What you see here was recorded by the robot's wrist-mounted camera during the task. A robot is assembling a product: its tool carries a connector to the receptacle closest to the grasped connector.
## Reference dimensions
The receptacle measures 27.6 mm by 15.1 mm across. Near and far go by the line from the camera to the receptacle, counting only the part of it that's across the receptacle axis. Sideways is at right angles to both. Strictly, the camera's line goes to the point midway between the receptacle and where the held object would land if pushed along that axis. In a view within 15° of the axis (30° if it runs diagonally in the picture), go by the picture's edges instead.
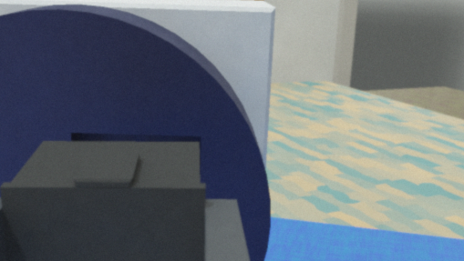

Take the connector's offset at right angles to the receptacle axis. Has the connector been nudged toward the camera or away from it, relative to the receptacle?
Toward it
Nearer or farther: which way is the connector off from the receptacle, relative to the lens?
Nearer
